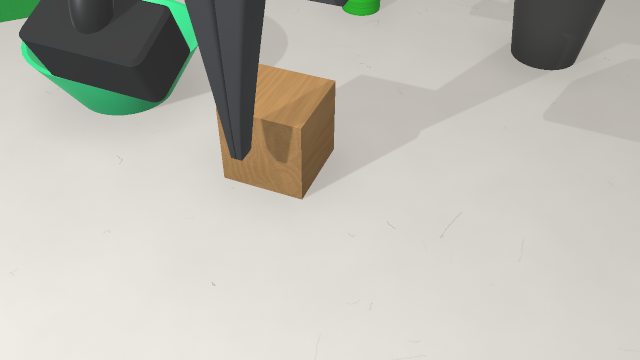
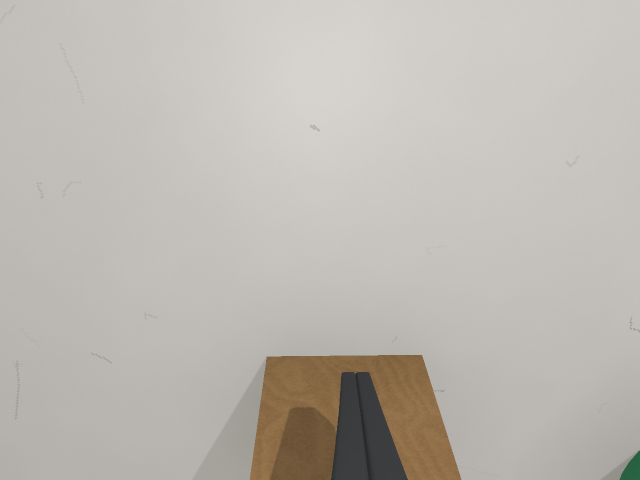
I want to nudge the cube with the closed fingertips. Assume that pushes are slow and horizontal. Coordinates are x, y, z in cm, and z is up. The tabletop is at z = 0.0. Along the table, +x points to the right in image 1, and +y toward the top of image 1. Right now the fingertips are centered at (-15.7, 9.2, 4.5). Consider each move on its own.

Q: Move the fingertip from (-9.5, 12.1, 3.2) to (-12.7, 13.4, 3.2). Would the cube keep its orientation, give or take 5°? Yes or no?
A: Yes

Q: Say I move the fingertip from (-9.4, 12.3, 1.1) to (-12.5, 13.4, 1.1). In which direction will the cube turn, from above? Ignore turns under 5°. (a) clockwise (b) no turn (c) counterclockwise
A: b

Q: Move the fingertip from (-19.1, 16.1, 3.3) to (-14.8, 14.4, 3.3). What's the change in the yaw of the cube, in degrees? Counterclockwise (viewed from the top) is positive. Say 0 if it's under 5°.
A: 0

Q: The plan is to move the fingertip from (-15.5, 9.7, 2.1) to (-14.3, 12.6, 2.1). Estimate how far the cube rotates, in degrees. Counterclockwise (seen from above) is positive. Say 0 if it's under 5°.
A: 0

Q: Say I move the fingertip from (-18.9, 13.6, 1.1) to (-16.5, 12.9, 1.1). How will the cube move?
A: It slides, and turns counterclockwise by about 10° (seen from above).

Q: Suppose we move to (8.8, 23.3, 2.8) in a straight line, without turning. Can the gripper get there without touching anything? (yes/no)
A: no

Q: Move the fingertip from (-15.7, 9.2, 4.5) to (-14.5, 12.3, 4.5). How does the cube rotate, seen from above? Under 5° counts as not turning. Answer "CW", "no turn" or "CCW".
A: no turn

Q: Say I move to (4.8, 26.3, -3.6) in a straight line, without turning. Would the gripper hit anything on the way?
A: Yes

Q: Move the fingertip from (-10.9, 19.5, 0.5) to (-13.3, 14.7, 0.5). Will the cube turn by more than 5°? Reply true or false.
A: false

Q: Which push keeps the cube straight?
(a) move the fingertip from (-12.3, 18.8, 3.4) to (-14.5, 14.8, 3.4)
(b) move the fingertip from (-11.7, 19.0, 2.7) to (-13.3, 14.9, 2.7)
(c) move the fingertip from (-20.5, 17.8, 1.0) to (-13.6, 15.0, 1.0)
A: (b)

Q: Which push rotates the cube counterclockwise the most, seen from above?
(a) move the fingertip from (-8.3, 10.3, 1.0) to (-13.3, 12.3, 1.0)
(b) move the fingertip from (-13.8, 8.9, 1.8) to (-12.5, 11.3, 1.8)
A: (b)
